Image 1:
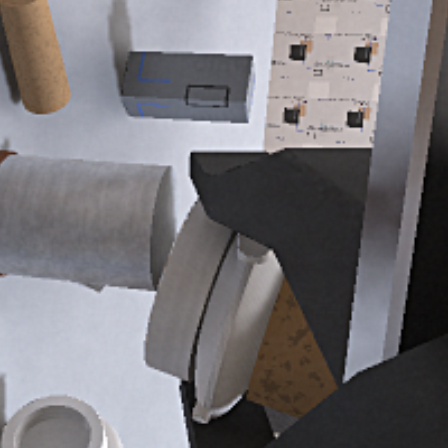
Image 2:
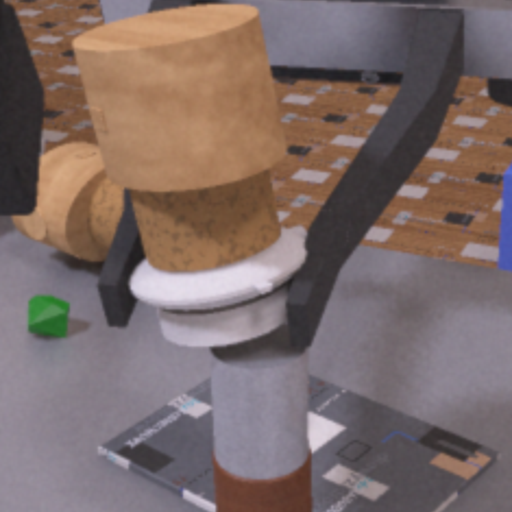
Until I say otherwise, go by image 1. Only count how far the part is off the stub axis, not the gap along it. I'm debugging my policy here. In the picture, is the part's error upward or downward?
Downward

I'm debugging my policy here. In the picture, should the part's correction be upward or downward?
Upward

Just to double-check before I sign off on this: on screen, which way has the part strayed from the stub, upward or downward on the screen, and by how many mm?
Downward, 8.8 mm

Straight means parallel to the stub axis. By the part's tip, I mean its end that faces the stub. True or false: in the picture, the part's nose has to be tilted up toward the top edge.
False

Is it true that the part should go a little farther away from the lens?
Yes
